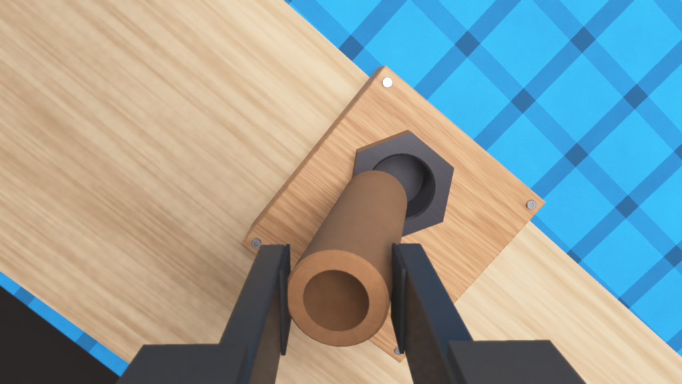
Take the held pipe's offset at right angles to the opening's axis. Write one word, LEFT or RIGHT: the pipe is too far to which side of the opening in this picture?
LEFT
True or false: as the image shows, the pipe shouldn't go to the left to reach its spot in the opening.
True
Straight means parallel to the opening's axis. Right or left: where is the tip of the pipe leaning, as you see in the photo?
right
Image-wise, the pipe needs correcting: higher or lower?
Higher
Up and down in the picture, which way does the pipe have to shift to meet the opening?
Up
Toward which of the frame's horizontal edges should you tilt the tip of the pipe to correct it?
Toward the bottom edge
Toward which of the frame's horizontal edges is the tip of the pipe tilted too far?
Toward the top edge
